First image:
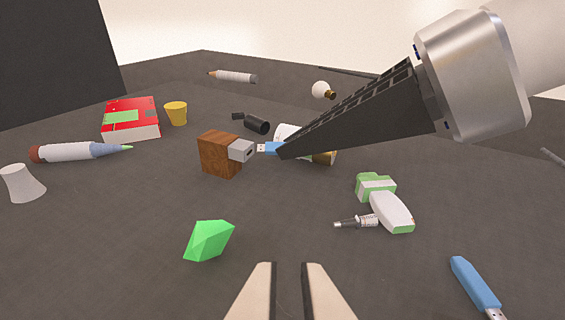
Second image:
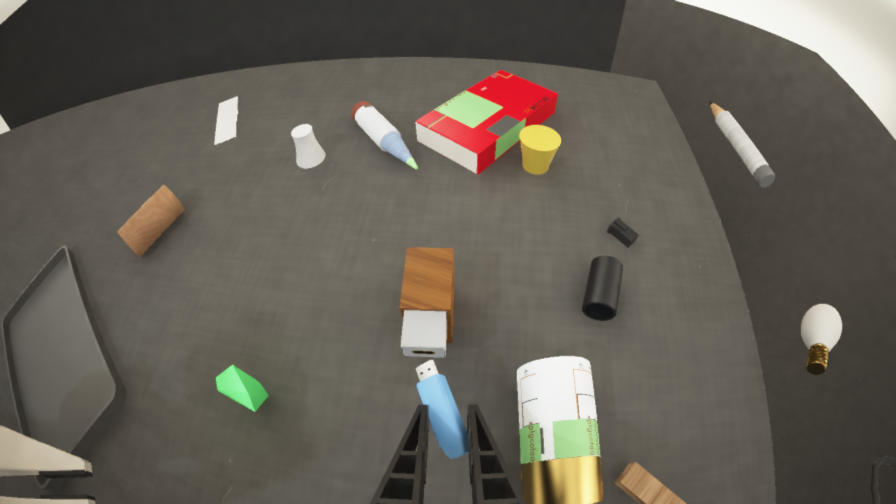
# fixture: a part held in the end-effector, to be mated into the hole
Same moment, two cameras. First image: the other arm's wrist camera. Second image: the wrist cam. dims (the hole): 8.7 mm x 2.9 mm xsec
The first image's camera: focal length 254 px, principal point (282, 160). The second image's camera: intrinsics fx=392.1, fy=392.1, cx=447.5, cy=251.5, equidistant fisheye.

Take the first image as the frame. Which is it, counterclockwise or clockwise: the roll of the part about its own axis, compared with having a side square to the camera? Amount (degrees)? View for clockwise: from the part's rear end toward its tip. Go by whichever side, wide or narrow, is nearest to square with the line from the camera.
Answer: Hard to tell from this view: somewhere between 58 deg clockwise and 10 deg clockwise. A closer look or another angle would help.

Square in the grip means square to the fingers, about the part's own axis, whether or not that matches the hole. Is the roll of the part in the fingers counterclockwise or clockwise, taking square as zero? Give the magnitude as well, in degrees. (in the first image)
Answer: 29 deg counterclockwise

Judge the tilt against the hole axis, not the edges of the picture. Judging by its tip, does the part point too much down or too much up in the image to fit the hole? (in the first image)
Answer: down

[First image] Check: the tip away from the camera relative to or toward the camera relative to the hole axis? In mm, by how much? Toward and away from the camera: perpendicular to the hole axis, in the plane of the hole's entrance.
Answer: 2.1 mm toward

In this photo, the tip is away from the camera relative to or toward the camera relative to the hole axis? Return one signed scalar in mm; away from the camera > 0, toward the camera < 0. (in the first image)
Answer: -2.1

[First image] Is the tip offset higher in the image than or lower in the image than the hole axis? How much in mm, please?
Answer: 5.2 mm higher

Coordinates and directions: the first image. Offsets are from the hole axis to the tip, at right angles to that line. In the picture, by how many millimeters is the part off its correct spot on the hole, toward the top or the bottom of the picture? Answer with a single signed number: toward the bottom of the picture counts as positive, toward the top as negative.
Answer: -5.2 mm

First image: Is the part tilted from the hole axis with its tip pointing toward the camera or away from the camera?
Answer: toward

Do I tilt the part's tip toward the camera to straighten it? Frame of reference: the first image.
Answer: No.

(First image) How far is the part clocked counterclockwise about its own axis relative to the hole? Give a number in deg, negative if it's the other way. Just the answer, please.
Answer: +27

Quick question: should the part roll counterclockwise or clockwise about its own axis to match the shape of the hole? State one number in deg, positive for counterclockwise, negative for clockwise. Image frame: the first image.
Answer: -27
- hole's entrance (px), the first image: (249, 152)
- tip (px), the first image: (257, 148)
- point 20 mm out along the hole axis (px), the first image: (269, 157)
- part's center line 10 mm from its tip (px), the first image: (268, 148)
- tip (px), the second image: (424, 364)
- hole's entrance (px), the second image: (423, 352)
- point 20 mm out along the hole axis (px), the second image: (420, 398)
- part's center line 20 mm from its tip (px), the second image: (441, 410)
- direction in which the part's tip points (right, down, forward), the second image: [-0.35, -0.75, 0.56]
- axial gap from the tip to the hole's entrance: 7.1 mm
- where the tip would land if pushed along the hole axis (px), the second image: (425, 347)
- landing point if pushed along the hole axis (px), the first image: (249, 146)
